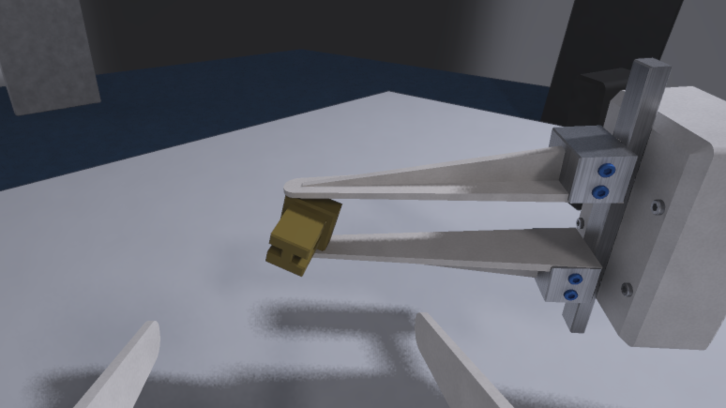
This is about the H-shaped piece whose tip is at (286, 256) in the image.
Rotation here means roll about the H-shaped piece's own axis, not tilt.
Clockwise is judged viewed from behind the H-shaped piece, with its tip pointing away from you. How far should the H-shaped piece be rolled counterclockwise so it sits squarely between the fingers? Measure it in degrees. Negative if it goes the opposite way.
-20.1
